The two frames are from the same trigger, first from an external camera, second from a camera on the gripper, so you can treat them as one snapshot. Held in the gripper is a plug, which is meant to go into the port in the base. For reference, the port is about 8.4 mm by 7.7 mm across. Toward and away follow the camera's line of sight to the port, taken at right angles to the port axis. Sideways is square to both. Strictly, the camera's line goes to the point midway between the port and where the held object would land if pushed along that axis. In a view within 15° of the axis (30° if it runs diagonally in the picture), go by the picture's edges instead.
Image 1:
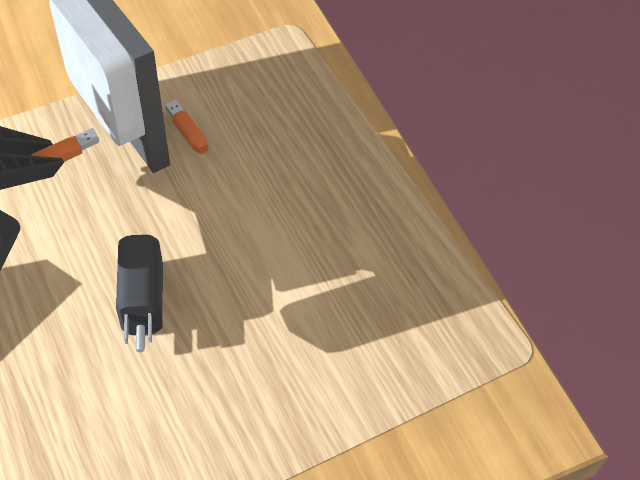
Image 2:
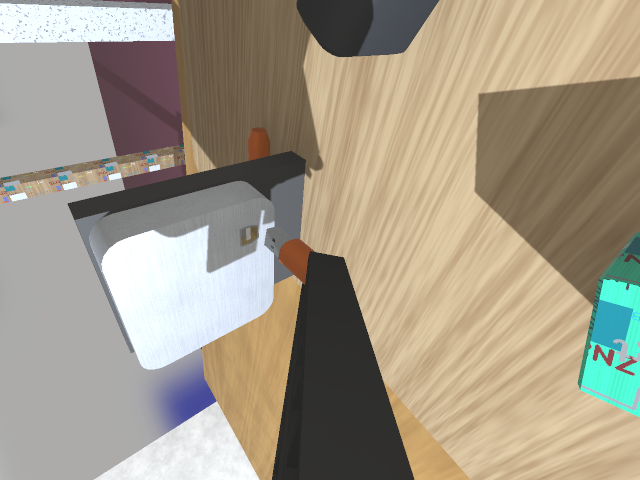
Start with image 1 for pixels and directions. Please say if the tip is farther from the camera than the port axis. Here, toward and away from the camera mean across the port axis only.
yes

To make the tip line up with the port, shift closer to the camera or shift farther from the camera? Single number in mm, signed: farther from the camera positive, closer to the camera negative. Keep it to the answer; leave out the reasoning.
-2.1

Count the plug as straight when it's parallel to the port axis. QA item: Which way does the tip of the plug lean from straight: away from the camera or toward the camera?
The tip leans 2° toward the camera.

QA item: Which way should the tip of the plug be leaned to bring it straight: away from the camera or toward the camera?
The tip should be leaned 2° away from the camera.

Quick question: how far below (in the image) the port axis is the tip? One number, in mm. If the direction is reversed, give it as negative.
+6.4

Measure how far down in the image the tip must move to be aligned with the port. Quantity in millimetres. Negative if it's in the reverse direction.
-6.4

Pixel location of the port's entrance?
[105, 119]

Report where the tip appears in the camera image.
[96, 135]

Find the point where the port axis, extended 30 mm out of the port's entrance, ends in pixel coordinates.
[59, 140]

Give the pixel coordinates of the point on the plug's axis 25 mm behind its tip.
[58, 153]

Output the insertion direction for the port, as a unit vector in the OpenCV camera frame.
[0.83, -0.44, 0.34]

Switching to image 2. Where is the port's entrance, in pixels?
[249, 234]

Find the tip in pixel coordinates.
[272, 234]

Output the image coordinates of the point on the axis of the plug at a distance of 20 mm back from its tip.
[302, 260]

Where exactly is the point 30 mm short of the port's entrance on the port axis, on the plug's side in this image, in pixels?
[289, 274]

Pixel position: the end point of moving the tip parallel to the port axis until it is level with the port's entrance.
[260, 224]

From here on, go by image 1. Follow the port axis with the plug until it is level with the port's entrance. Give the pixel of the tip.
[109, 129]

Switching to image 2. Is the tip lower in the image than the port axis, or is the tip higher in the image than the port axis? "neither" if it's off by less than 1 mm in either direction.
higher
